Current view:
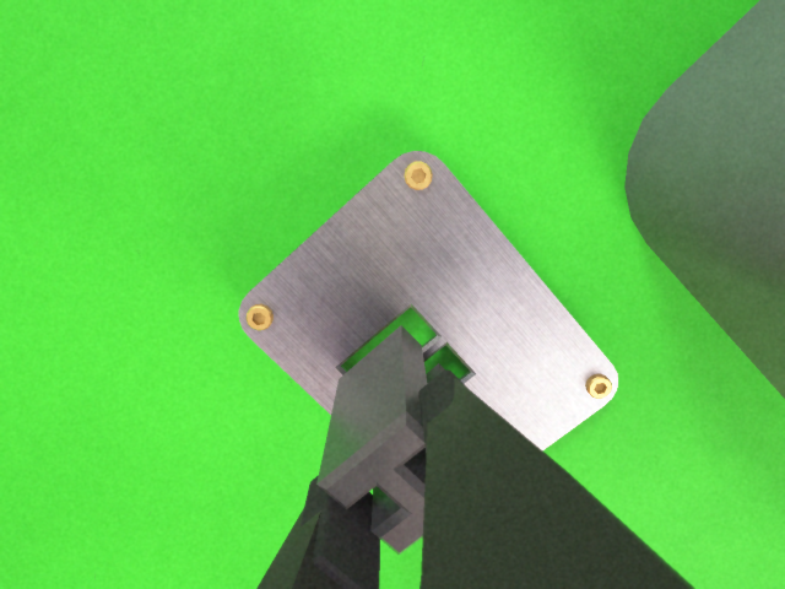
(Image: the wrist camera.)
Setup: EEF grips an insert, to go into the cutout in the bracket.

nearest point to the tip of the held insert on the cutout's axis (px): [406, 376]
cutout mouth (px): [406, 370]
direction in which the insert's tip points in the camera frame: [-0.01, -0.28, 0.96]
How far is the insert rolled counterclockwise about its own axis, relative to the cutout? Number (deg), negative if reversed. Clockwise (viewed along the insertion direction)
1
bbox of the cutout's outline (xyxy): [341, 314, 470, 422]
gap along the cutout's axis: 3 mm
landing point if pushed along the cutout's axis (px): [398, 372]
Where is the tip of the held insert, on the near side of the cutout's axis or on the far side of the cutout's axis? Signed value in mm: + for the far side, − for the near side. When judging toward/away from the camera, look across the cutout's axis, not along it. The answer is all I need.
0
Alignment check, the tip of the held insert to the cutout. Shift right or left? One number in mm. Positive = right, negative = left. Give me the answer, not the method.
2
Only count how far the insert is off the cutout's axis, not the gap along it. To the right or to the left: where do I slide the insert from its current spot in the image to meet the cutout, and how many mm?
To the right, 2 mm
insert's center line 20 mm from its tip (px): [400, 430]
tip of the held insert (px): [398, 378]
